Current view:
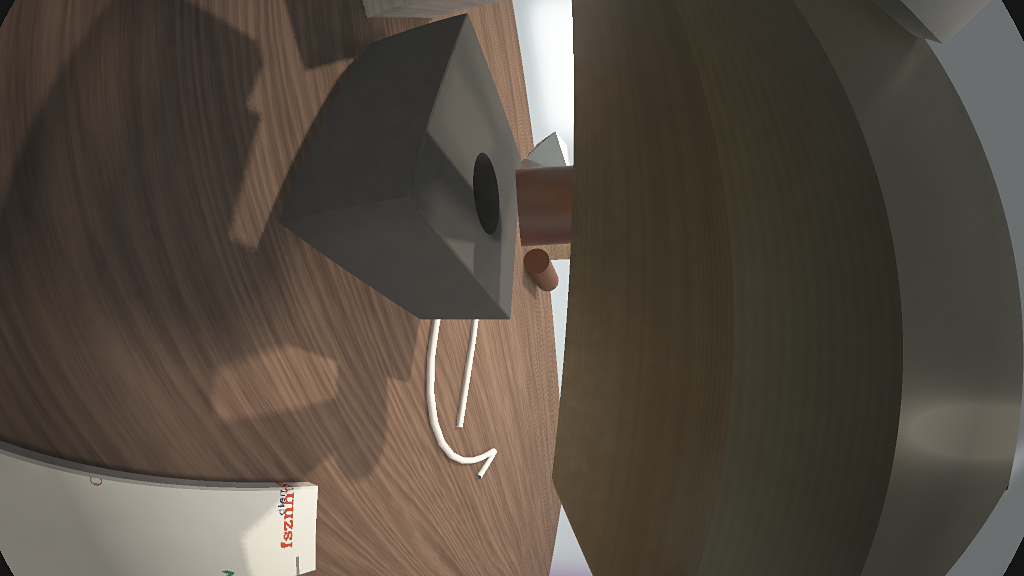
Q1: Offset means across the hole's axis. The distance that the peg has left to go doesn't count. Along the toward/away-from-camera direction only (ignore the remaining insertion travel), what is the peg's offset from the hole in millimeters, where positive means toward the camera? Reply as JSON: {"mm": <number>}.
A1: {"mm": -4.4}
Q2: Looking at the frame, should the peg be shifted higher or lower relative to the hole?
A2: Higher
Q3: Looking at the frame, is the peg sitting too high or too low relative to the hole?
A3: Too low
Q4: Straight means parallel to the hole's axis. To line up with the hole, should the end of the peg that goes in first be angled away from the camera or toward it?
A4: away
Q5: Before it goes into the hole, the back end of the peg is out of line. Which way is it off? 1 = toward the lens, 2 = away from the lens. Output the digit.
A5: 2
